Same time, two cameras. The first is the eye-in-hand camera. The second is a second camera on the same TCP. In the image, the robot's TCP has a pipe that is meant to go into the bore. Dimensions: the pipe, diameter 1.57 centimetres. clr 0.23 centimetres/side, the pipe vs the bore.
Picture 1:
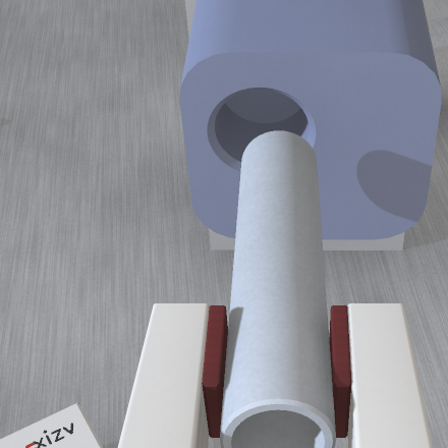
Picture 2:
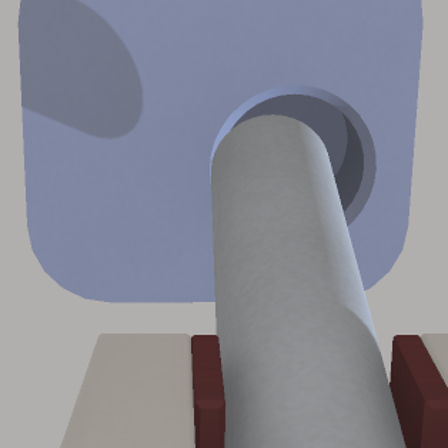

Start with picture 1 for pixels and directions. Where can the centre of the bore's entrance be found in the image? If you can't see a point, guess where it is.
(261,133)

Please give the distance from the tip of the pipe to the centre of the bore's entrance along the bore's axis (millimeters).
8.3 mm

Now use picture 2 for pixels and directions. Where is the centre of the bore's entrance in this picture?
(292,169)

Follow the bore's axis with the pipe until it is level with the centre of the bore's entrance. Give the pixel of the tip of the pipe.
(265,156)

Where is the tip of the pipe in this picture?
(270,171)

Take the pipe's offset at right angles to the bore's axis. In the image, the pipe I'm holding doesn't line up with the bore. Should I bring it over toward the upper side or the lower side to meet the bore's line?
lower

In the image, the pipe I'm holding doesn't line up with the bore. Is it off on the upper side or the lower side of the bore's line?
upper

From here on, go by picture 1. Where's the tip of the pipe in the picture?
(279,164)

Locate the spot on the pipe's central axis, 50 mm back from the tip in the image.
(278,321)

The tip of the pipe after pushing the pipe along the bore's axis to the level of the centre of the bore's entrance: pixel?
(279,140)

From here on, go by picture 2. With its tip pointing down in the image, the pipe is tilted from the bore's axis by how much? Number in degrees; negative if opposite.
-9

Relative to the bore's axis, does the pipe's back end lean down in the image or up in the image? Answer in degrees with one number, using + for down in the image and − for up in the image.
9

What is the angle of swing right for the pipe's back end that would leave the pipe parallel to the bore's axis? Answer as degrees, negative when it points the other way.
1

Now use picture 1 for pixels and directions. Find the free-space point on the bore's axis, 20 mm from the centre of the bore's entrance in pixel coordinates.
(258,195)

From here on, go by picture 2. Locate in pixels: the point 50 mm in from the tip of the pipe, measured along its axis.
(301,380)

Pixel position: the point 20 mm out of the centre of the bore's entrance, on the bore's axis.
(309,207)
